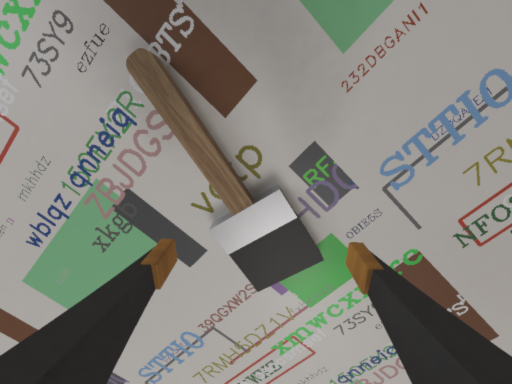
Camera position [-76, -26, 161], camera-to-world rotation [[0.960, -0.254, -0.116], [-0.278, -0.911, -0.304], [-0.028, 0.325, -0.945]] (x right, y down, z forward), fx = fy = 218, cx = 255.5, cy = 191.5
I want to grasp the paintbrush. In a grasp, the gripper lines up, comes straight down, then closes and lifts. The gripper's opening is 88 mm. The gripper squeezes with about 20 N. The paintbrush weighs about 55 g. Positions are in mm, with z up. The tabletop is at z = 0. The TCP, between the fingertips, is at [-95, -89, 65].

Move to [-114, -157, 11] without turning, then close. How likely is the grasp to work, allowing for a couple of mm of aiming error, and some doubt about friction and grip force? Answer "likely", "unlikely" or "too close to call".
unlikely

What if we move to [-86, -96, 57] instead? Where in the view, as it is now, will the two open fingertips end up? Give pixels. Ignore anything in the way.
[200, 249] and [359, 253]

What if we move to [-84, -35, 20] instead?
[185, 134] and [324, 135]

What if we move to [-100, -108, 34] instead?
[196, 248] and [326, 251]
